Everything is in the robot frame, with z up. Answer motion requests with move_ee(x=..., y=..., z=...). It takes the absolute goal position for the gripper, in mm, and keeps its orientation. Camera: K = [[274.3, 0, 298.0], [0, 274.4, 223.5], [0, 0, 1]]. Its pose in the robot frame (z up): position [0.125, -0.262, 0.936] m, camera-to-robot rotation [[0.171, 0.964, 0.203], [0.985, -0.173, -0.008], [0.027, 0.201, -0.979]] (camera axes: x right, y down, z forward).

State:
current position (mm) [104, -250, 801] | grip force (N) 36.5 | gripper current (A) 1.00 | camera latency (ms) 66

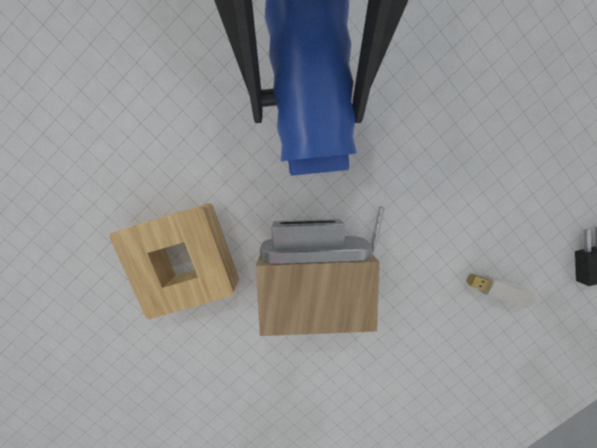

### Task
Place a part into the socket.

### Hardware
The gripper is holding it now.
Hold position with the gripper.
move_ee(x=104, y=-250, z=801)
